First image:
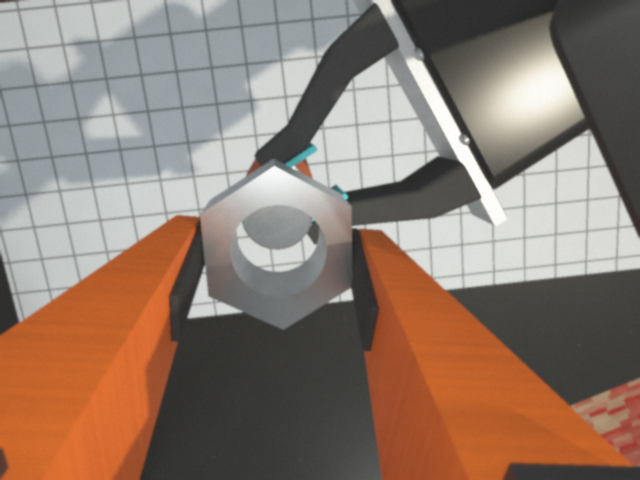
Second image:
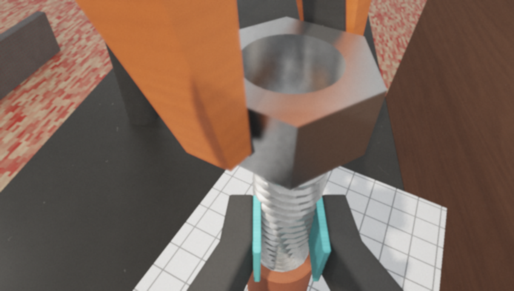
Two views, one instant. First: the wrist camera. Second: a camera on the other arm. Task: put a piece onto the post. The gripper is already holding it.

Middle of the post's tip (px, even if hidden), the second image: (291, 155)
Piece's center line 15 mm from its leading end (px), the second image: (289, 80)
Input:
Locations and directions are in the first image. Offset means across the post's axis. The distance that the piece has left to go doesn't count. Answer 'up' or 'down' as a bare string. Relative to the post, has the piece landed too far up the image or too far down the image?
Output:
down
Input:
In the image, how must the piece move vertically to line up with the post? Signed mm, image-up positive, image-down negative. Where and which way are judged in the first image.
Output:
+2.4 mm
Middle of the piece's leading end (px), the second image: (285, 124)
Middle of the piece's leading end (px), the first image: (278, 232)
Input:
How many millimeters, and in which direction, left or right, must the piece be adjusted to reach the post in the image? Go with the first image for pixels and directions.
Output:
0.6 mm, left
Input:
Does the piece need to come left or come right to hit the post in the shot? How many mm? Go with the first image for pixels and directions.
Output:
Left, 0.6 mm
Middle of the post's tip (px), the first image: (276, 216)
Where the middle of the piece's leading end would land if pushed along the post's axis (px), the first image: (278, 223)
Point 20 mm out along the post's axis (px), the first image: (275, 232)
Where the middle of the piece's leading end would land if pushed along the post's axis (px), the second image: (283, 153)
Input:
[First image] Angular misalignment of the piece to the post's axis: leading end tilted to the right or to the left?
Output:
Left
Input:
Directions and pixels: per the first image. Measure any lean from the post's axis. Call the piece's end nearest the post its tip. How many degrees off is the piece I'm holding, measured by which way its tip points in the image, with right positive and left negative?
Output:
-1.8°
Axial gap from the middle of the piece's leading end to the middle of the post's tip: 11.5 mm
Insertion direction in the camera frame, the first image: [-0.07, -0.27, 0.96]
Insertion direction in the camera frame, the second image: [0.00, 0.70, 0.71]
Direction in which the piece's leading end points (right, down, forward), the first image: [-0.10, -0.26, 0.96]
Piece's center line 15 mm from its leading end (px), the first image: (278, 246)
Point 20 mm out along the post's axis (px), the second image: (297, 102)
